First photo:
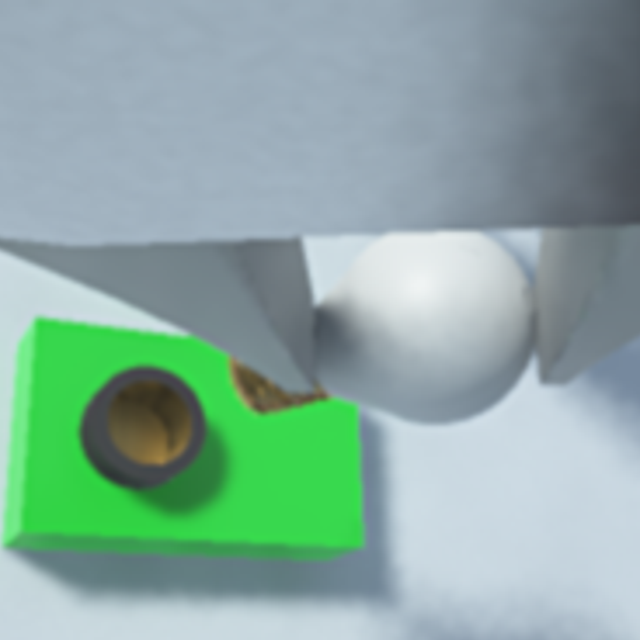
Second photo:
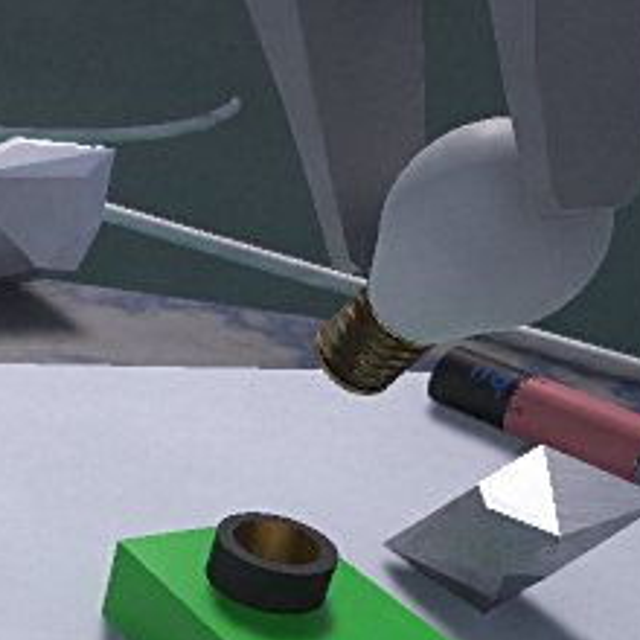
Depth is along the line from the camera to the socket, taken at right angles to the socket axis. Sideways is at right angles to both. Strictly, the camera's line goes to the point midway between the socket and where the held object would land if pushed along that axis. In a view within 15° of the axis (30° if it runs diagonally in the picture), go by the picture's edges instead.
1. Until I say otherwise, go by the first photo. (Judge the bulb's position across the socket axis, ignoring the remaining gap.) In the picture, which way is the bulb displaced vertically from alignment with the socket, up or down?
Down

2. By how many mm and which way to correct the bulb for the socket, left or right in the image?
4.3 mm left

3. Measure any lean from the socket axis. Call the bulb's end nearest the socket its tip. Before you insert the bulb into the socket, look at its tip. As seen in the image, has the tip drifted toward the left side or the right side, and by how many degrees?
The left side, 31.6 degrees
